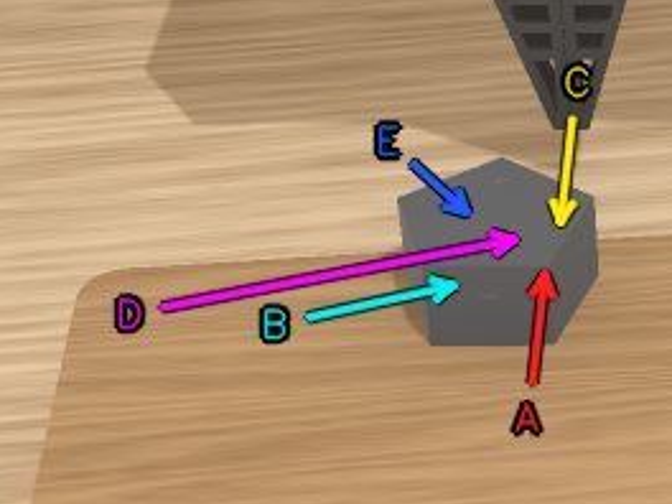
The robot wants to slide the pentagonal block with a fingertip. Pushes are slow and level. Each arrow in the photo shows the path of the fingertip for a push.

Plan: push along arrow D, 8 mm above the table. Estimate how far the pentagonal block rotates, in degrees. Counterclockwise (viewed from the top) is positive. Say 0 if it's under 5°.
-35
